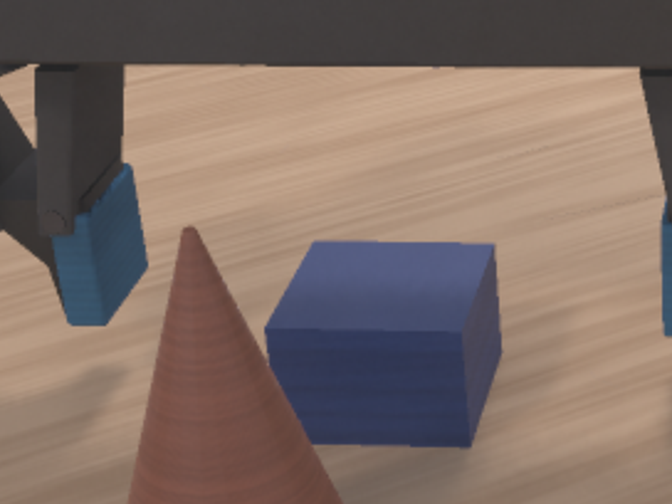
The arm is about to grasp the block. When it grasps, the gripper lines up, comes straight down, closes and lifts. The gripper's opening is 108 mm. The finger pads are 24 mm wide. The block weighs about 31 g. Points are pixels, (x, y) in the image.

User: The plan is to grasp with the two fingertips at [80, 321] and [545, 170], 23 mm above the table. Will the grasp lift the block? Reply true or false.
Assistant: false
